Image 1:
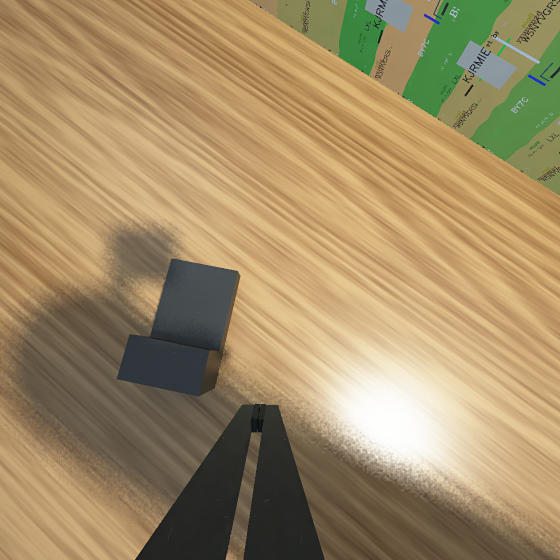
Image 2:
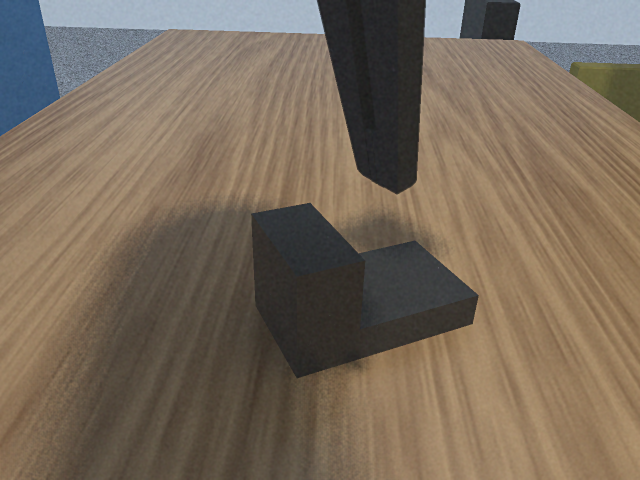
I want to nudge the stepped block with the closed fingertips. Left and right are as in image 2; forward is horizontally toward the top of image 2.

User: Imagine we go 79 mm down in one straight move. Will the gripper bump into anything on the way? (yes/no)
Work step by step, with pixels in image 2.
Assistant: Path of the gripper's tip: (386, 180) to (366, 394)
Height above the table: 105 mm to 27 mm
Nothing is in the way.
Answer: no
